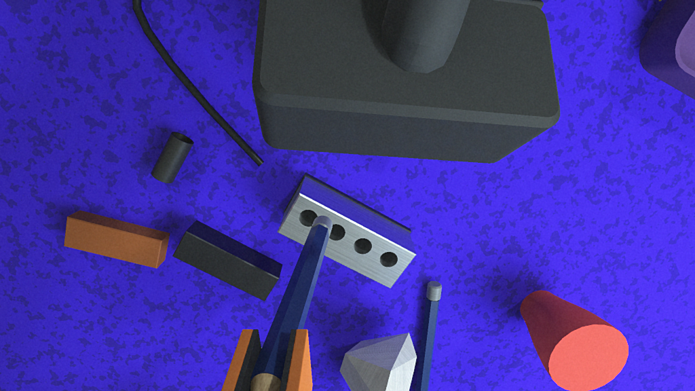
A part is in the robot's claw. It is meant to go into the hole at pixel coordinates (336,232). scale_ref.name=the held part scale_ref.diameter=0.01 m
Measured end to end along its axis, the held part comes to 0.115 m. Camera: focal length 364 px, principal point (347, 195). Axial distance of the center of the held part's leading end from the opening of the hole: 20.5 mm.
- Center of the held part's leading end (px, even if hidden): (323, 223)
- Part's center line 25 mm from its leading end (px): (315, 246)
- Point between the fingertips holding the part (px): (279, 358)
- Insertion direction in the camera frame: [0.01, -0.38, 0.92]
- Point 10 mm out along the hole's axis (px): (335, 240)
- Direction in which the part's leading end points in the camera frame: [0.08, -0.34, 0.94]
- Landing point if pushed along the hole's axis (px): (325, 207)
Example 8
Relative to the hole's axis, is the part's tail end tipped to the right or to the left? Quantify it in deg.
Left, 4.3°
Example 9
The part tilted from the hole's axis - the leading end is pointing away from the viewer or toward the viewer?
Away
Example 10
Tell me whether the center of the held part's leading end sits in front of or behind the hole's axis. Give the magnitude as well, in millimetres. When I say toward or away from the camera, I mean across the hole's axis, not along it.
In front, 15 mm
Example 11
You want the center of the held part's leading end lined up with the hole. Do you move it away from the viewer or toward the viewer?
Away
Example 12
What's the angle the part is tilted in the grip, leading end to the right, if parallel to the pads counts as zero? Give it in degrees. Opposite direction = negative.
3.7
